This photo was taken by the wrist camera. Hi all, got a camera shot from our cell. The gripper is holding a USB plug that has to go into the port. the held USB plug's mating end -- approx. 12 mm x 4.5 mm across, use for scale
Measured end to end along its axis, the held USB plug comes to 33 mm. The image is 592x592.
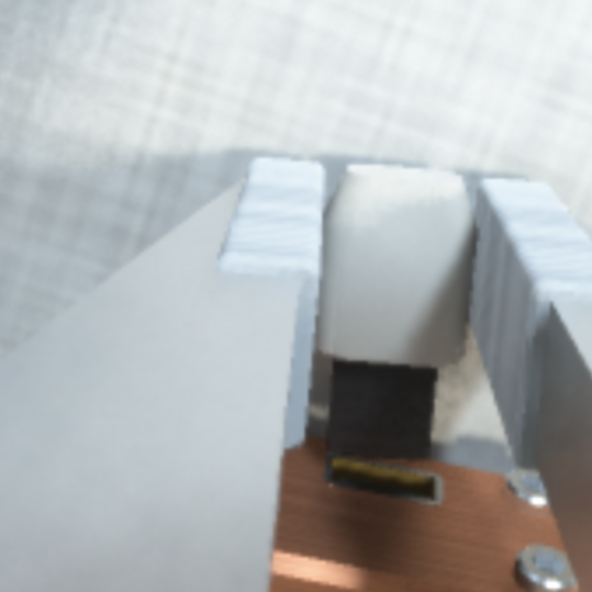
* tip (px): (376, 449)
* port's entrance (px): (384, 479)
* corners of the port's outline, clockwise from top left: (333, 457), (435, 477), (436, 501), (330, 480)
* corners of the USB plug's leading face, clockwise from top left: (325, 436), (426, 444), (428, 462), (325, 454)
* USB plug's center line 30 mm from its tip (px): (401, 199)
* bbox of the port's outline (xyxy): [330, 457, 436, 501]
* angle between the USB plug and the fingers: 90°
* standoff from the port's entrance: 2.4 mm
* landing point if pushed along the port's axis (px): (372, 467)
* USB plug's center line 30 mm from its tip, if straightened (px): (428, 210)

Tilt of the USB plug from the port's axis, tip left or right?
right

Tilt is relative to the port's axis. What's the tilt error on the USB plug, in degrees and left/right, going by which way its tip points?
6° right

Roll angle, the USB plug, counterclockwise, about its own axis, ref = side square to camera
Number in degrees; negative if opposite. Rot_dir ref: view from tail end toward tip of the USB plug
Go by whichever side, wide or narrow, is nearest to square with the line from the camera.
4

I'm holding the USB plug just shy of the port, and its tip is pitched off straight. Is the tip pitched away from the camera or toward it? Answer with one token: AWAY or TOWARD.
TOWARD

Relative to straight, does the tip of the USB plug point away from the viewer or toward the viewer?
toward

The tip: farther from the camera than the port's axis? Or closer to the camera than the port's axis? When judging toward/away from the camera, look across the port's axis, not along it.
farther
